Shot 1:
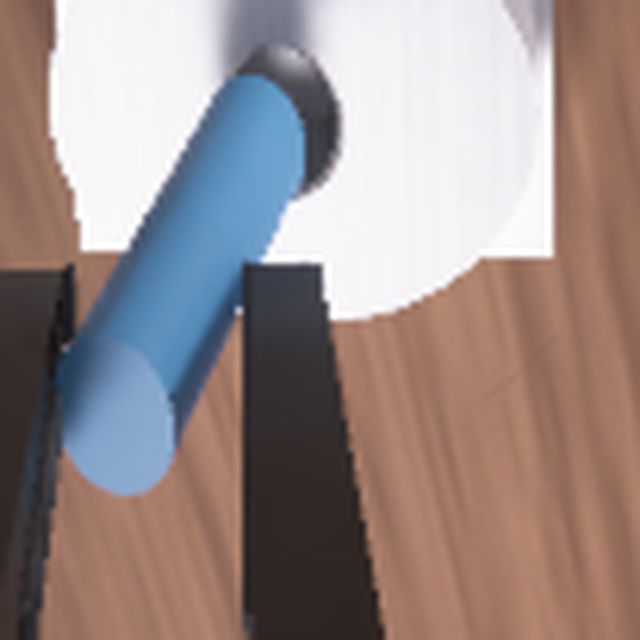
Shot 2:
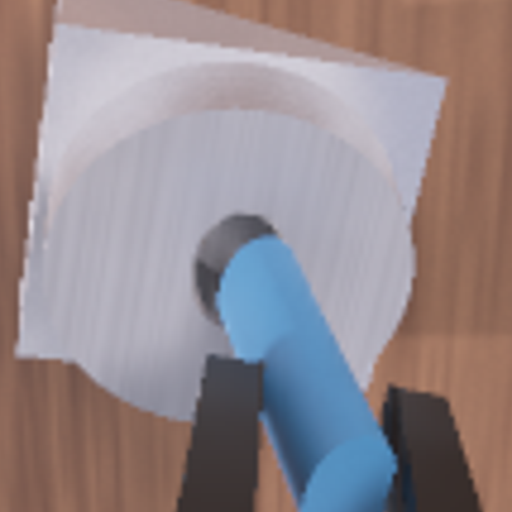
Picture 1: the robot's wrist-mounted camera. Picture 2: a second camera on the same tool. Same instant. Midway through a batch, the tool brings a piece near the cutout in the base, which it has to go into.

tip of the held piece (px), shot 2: (258, 287)
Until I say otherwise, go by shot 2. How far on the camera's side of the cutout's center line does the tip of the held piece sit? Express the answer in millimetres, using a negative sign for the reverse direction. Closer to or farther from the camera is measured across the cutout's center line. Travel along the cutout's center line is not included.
-0.5
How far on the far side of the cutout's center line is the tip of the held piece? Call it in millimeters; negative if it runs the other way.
0.5
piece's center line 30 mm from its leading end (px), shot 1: (132, 379)
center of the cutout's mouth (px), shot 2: (239, 271)
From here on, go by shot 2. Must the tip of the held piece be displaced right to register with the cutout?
no
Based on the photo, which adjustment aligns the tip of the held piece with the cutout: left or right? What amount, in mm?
left, 1.8 mm
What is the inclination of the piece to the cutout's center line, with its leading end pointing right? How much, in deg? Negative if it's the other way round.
-10
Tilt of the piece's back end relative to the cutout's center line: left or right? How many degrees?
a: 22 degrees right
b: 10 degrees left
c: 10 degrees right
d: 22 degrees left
c
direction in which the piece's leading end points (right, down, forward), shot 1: [0.30, -0.38, 0.88]
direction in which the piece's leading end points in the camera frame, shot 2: [-0.29, -0.51, 0.81]
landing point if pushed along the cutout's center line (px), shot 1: (258, 124)
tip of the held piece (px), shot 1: (254, 143)
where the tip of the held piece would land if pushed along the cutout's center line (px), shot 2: (256, 273)
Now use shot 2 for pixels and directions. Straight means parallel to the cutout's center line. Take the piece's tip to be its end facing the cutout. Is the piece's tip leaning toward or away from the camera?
It's leaning toward the camera.
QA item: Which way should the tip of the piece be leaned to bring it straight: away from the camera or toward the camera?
The tip should be leaned 3° away from the camera.
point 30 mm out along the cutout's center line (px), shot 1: (240, 357)
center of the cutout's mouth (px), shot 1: (280, 124)
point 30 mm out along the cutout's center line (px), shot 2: (258, 442)
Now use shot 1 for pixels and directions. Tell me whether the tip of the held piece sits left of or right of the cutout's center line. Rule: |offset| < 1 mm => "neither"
left
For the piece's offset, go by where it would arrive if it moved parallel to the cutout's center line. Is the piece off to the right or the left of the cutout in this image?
The left
